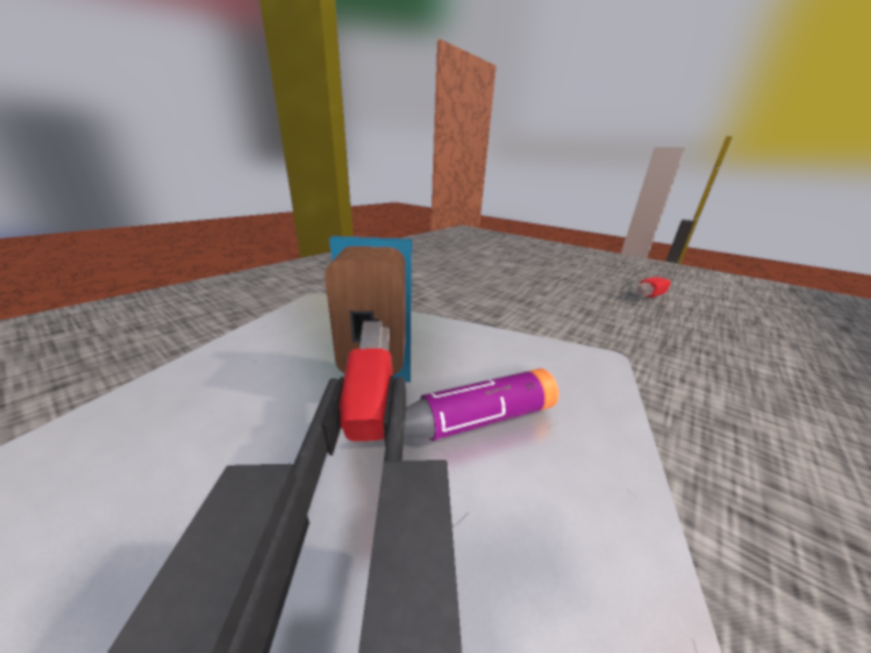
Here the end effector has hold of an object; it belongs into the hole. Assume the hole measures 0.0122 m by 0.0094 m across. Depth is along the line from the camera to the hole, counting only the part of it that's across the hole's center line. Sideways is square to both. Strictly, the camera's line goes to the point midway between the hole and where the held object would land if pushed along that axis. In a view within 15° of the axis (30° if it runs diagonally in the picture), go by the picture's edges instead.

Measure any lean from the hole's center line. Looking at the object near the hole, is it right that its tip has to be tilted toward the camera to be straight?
No
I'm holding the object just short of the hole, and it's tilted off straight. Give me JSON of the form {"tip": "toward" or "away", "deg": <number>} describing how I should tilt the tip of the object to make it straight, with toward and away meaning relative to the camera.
{"tip": "away", "deg": 16}
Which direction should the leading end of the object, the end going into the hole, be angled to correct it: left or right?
right
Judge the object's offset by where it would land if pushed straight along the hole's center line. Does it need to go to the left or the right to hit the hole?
left
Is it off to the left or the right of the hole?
right
